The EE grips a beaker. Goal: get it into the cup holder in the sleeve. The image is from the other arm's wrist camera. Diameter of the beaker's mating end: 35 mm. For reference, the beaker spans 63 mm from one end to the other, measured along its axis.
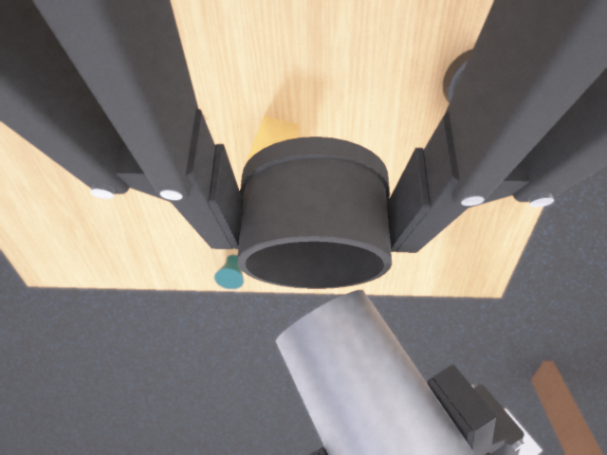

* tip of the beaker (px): [320, 316]
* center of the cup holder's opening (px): [314, 268]
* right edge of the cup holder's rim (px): [383, 268]
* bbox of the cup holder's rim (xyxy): [245, 241, 383, 287]
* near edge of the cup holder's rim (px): [313, 241]
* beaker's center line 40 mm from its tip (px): [386, 432]
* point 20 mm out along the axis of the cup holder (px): [313, 329]
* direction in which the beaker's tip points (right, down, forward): [-0.48, -0.79, 0.38]
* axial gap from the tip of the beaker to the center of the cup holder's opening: 13.5 mm
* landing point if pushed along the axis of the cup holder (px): [320, 279]
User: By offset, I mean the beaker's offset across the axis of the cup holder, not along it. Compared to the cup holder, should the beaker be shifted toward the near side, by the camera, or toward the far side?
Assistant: Toward the near side, 12.3 mm.
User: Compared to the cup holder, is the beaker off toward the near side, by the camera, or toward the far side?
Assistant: Toward the far side, 12.3 mm.
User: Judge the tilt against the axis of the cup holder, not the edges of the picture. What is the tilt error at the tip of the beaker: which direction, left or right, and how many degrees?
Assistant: Left, 30°
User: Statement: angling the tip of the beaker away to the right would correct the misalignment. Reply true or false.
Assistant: true
